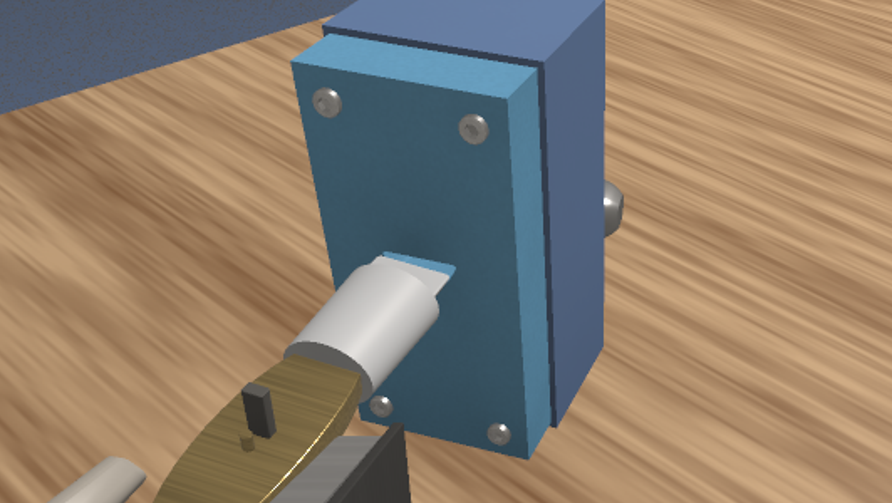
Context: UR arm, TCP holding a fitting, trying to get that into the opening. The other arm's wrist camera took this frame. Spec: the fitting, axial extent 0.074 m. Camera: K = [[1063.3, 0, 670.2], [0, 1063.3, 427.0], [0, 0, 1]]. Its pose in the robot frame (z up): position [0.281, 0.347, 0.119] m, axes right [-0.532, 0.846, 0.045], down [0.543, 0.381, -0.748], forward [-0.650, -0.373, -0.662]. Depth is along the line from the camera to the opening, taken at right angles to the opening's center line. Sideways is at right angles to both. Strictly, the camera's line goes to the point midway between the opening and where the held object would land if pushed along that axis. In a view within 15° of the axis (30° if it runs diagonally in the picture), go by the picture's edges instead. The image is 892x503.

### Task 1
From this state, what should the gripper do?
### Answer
Twist the fitting 5° anticlockwise, as seen from its rear end. Then guide it straight in.
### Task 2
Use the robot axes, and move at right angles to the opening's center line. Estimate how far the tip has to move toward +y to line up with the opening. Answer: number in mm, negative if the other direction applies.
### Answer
0
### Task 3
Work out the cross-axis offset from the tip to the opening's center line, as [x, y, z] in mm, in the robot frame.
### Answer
[0.0, 0.0, -0.1]
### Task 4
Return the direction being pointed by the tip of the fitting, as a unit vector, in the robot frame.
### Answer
[-0.96, -0.27, 0.00]
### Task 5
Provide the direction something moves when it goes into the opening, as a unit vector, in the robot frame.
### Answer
[-0.96, -0.27, 0.00]
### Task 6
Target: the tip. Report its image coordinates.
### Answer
(414,273)
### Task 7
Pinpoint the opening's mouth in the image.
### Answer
(420,268)
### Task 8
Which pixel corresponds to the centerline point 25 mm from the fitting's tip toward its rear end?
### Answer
(338,361)
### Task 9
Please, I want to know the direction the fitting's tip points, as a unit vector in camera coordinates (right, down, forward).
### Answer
[0.28, -0.63, 0.72]
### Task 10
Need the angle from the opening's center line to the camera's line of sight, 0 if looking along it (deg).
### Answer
43°
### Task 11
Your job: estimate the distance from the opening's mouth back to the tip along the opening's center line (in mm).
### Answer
2 mm
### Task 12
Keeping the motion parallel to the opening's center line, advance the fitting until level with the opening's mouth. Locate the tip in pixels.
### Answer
(419,267)
